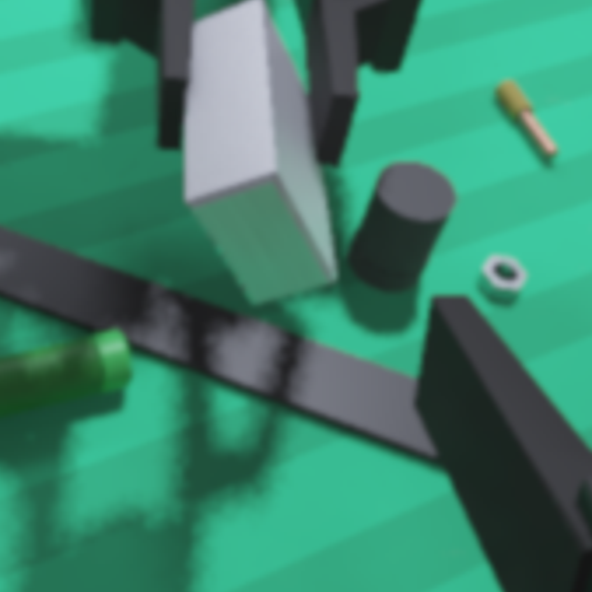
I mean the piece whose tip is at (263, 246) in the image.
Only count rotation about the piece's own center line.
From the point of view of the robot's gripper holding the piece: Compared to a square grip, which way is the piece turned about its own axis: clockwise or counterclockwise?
Clockwise
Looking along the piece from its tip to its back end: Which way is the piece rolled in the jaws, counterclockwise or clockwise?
Counterclockwise
